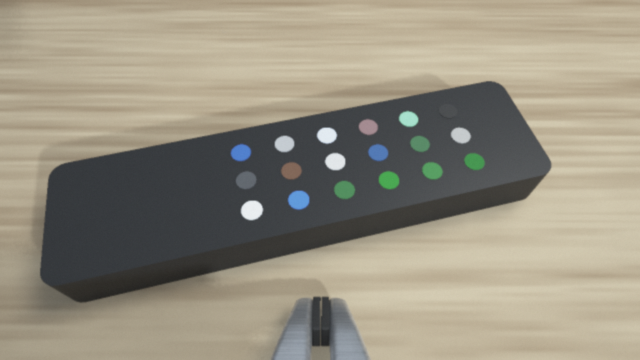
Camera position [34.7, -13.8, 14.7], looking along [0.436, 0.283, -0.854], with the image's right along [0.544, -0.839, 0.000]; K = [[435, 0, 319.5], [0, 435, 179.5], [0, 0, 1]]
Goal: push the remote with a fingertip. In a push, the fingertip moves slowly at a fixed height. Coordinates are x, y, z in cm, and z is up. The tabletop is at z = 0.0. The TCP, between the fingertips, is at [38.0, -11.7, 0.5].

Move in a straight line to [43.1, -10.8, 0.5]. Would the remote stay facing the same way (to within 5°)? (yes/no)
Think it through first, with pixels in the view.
The push goes from [321, 304] to [373, 180].
In the view, it goes mostly up.
The center of mass is at [303, 182]. Projected to the push's height, it's at [303, 188].
The push's line passes right of the center of mass.
Pushing up, right of the center of mass, turns it counterclockwise.
Answer: no
